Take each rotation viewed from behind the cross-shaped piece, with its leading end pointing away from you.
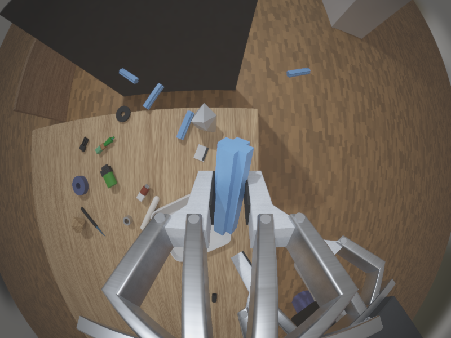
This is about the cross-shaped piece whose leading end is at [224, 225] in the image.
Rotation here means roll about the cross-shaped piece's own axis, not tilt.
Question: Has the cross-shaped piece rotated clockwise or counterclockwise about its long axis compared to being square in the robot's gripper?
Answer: clockwise
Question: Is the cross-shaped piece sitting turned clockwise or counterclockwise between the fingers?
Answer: clockwise
